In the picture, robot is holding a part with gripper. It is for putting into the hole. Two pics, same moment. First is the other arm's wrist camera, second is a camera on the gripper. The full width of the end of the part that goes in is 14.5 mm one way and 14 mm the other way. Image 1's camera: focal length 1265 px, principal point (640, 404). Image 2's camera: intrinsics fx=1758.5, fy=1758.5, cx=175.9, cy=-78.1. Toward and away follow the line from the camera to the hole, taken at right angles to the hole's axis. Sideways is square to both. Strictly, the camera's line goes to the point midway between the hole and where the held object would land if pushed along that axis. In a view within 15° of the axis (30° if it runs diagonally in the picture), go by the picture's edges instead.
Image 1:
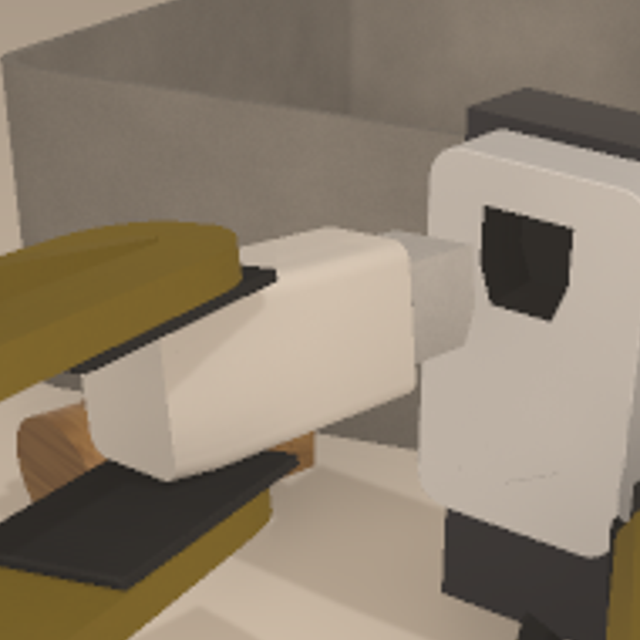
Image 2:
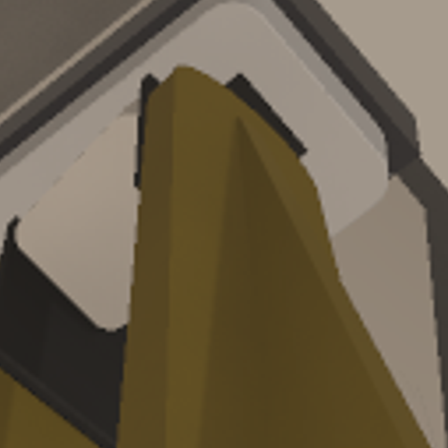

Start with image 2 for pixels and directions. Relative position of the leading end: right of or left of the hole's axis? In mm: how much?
left, 4.3 mm
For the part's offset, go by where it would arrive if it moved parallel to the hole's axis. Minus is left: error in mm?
-4.3 mm
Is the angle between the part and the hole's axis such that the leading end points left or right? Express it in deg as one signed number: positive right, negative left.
+7
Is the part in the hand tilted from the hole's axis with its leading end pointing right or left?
right
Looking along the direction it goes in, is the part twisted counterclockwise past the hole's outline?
Yes.
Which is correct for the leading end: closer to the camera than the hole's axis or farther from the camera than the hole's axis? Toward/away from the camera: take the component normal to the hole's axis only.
closer
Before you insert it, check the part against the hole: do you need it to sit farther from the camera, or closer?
Farther
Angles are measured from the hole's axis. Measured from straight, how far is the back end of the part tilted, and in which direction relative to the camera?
8°, toward the camera
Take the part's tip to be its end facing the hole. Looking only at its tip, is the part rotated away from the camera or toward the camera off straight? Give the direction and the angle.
Away from the camera, 8°
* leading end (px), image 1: (437, 288)
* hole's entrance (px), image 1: (524, 265)
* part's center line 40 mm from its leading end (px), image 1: (192, 365)
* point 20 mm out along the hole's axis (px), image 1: (451, 308)
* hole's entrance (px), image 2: (233, 144)
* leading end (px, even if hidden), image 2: (199, 150)
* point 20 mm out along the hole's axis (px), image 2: (224, 192)
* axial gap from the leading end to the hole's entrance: 15.0 mm
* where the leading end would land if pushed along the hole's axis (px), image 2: (207, 116)
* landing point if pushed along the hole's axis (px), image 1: (492, 258)
